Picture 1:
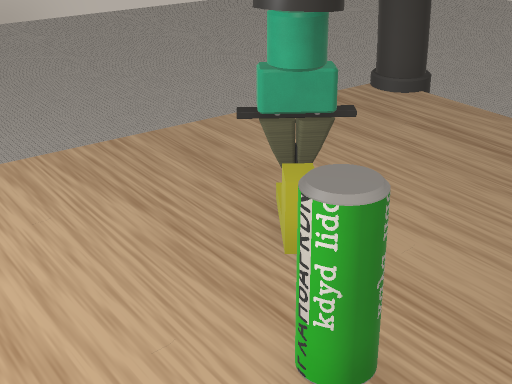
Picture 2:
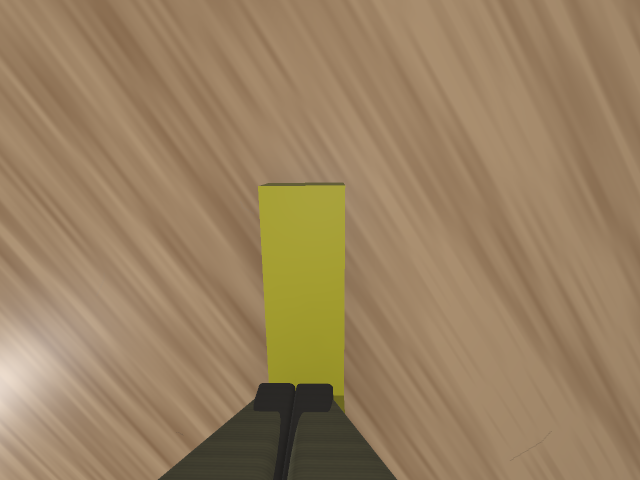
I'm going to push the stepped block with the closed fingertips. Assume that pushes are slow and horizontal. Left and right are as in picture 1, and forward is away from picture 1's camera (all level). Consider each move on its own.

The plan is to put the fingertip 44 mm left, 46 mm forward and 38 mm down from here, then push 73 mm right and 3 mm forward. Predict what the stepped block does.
It slides, and turns clockwise by about 35° (seen from above).

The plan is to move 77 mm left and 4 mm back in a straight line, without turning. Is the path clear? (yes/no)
yes

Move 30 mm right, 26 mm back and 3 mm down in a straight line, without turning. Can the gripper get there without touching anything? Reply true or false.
false

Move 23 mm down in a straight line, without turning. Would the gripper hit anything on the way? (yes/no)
no

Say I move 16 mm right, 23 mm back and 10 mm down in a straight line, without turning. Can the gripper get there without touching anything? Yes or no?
No
